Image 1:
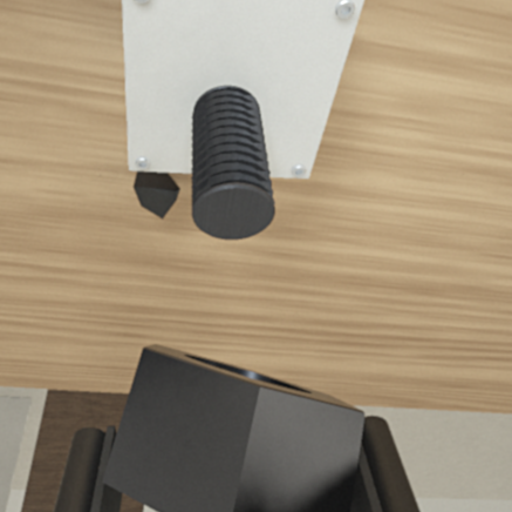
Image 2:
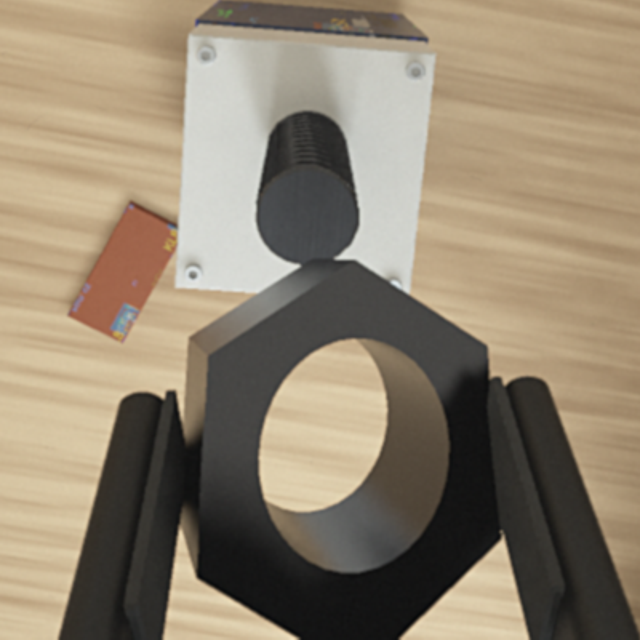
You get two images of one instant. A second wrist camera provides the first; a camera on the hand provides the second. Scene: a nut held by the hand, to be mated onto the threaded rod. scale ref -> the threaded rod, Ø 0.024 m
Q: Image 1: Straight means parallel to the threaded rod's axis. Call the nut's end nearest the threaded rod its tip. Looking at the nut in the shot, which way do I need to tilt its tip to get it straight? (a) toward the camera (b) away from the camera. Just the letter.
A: b

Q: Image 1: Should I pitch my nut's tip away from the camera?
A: Yes.

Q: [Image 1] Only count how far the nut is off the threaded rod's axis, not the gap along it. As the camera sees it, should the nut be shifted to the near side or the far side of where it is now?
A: the far side

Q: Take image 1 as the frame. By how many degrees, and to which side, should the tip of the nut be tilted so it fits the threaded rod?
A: 19° to the left

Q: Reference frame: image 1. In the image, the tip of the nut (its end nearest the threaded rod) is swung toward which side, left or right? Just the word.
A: right
